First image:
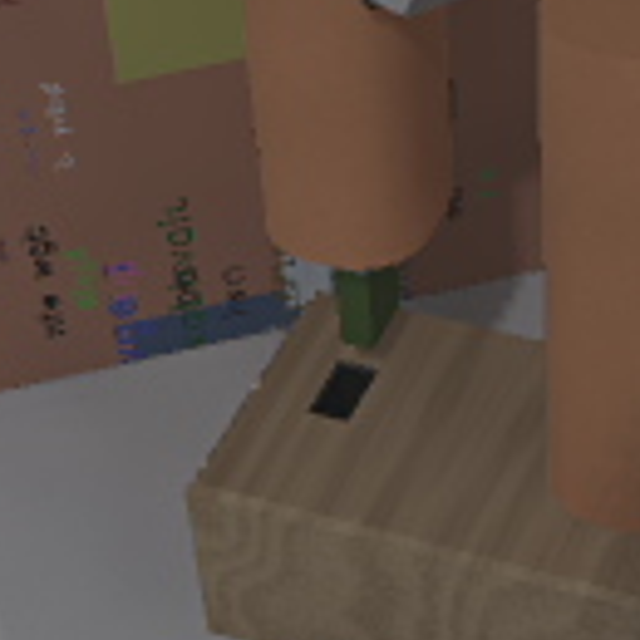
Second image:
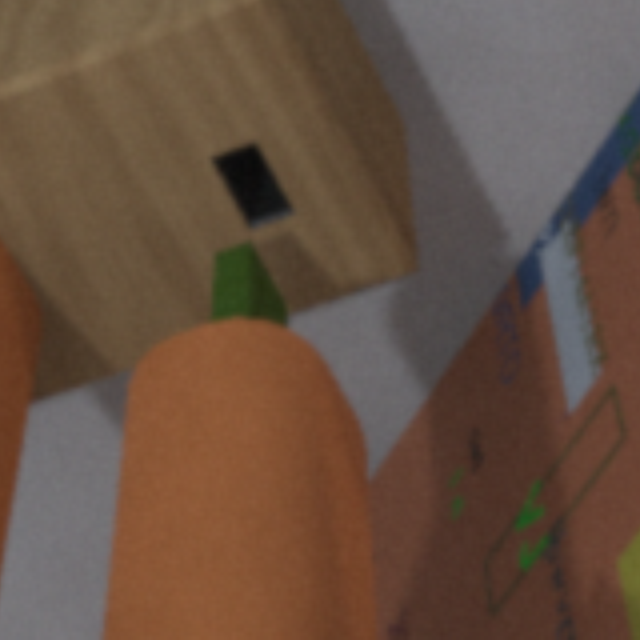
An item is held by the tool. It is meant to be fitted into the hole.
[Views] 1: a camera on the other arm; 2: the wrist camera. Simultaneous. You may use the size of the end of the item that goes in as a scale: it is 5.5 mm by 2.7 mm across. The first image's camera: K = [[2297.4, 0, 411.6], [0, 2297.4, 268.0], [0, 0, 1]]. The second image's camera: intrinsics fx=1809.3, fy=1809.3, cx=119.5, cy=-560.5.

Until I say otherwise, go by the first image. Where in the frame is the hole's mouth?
x=343, y=390

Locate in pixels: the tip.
x=370, y=325

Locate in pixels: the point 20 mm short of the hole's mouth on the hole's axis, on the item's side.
x=323, y=190

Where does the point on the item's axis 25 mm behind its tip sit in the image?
x=348, y=61

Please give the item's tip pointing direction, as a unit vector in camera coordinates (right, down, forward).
[0.05, 0.77, 0.64]

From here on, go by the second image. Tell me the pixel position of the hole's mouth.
x=253, y=186

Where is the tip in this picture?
x=250, y=277

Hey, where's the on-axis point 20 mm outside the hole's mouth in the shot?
x=247, y=422

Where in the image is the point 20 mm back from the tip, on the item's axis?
x=244, y=539

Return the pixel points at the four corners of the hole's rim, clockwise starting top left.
x=215, y=160, x=254, y=146, x=290, y=212, x=252, y=225

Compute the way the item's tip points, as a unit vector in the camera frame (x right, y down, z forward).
[0.09, -0.28, 0.95]

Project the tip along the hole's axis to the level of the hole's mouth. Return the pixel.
x=252, y=226

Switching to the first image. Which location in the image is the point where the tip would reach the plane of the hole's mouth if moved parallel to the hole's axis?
x=374, y=370

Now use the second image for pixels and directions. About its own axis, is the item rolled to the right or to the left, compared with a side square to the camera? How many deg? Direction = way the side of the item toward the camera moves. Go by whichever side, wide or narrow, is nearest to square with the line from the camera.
left, 27°

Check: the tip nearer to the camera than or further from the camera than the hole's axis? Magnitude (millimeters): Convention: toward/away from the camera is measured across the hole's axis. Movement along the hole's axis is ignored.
further, 3.3 mm

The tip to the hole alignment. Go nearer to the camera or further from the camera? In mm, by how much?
nearer, 3.3 mm

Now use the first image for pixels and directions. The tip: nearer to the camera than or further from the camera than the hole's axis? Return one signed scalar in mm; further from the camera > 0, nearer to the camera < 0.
2.0

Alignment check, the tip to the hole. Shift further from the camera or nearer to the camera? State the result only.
nearer
